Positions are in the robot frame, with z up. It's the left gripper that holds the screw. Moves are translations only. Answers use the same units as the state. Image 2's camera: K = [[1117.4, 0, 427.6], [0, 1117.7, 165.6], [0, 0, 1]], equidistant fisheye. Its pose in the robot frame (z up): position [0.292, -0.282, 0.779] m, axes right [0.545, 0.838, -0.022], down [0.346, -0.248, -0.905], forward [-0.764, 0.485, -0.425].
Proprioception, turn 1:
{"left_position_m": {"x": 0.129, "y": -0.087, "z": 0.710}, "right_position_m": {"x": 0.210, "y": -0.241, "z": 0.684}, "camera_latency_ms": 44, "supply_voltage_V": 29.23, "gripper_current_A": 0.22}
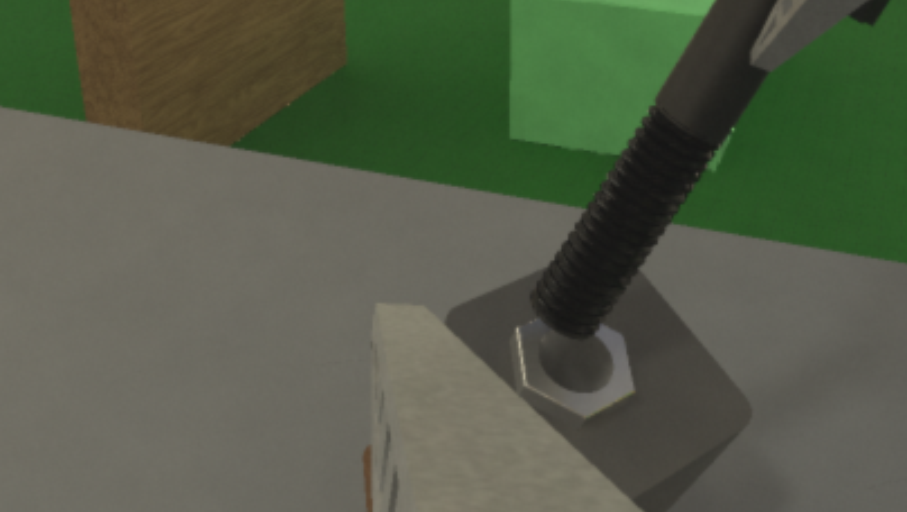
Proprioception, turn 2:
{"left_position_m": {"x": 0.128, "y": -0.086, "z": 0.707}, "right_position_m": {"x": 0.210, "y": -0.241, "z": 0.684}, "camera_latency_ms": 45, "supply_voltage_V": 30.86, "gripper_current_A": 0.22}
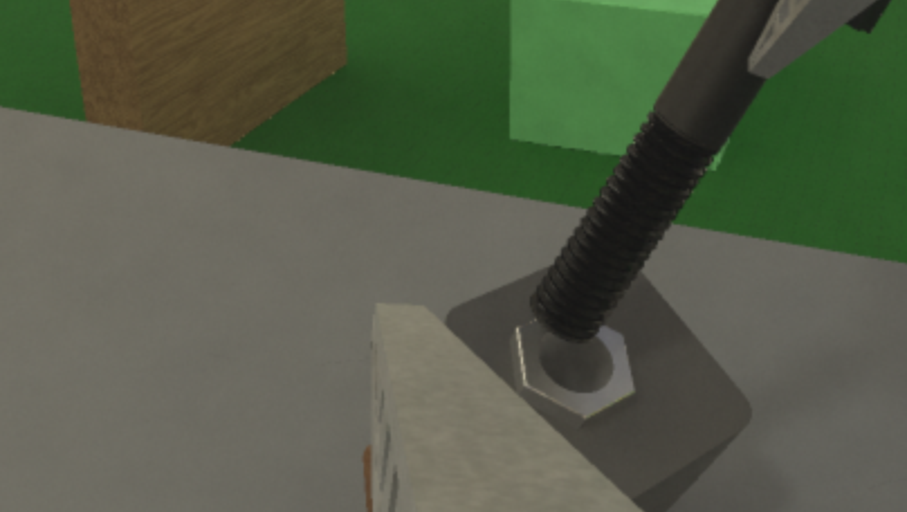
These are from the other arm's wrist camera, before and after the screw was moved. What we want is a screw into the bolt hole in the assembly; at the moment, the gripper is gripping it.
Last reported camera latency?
45 ms
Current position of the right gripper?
{"x": 0.210, "y": -0.241, "z": 0.684}
